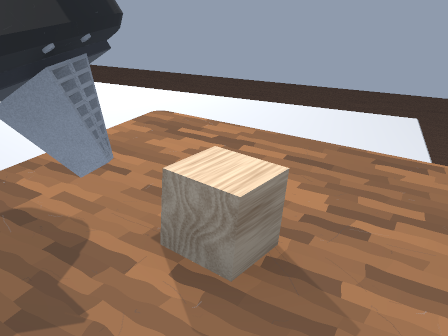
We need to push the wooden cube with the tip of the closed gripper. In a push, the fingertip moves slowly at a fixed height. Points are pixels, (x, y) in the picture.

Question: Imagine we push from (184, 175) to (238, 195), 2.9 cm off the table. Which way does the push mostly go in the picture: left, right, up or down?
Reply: right

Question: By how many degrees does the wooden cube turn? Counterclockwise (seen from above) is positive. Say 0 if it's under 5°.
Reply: -33
